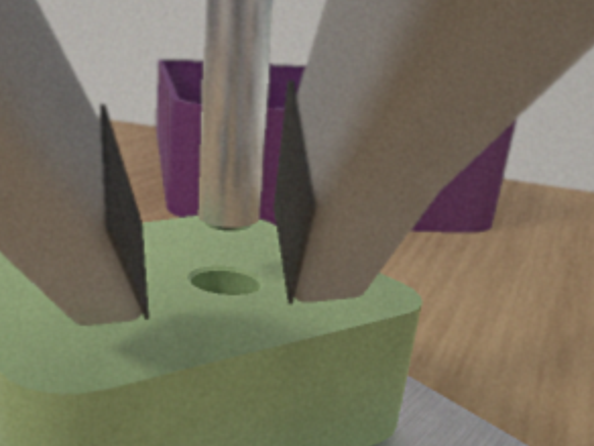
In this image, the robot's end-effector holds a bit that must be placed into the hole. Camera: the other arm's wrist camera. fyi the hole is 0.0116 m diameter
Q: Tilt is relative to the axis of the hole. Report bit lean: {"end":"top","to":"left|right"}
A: {"end":"top","to":"left"}
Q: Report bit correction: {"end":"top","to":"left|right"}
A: {"end":"top","to":"right"}
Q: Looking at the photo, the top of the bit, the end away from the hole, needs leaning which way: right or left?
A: right
